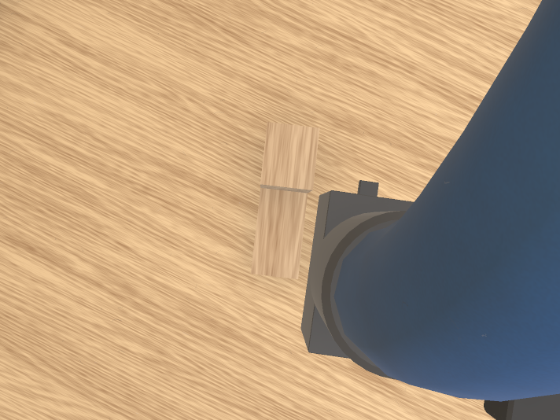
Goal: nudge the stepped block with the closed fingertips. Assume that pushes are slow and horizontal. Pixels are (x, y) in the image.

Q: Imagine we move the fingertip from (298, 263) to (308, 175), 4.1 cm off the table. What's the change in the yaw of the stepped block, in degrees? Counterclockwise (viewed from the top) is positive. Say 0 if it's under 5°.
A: 15
